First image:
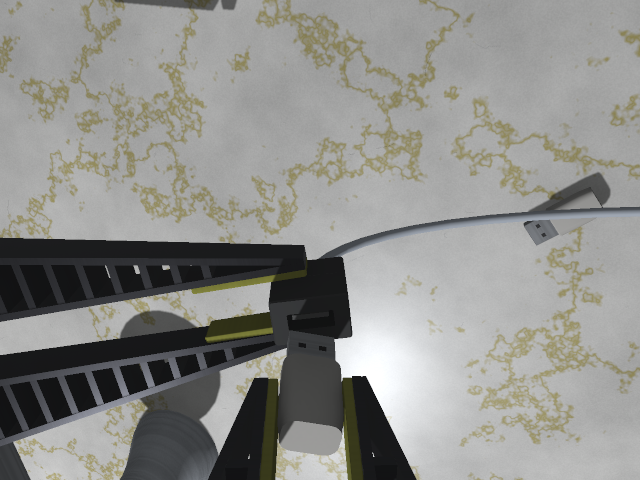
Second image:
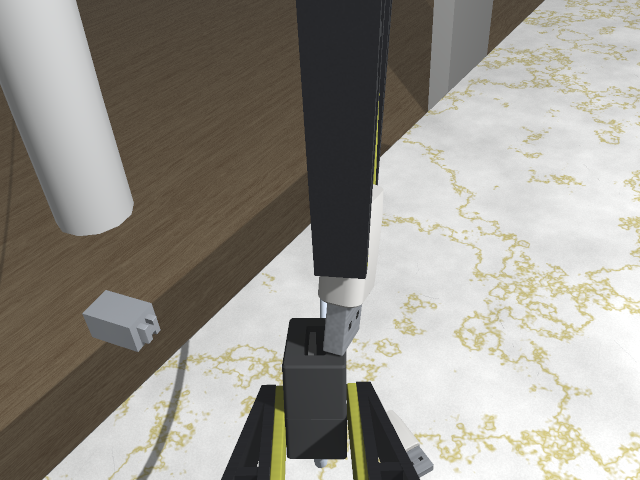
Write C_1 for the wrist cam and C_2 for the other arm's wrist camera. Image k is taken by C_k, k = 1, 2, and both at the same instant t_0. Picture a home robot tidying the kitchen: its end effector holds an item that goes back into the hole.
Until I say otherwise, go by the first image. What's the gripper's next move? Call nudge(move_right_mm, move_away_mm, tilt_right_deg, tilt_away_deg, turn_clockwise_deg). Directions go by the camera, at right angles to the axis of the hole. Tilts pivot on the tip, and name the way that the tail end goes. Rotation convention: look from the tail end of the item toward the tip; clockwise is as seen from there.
nudge(0.1, -5.7, 1, -6, -19)
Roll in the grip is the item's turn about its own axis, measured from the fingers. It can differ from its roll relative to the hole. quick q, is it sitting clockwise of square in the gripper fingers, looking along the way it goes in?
yes
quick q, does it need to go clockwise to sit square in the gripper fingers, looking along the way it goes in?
no
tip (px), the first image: (310, 340)
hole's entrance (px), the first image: (311, 320)
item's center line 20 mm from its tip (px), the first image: (310, 392)
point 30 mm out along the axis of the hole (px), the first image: (311, 390)
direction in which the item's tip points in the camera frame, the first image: [-0.01, -0.46, 0.89]
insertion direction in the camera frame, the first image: [-0.01, -0.38, 0.93]
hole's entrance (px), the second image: (315, 340)
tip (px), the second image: (341, 340)
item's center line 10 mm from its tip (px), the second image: (345, 300)
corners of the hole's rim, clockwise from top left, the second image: (306, 326), (327, 326), (326, 355), (303, 355)
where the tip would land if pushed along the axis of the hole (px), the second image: (341, 341)
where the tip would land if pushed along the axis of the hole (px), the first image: (310, 339)
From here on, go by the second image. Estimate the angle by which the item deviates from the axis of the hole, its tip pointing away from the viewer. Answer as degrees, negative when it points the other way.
1
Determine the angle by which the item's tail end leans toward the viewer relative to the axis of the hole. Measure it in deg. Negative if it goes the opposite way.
1
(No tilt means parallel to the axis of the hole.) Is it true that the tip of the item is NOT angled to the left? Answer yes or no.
no
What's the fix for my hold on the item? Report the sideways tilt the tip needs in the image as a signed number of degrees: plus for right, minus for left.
5°
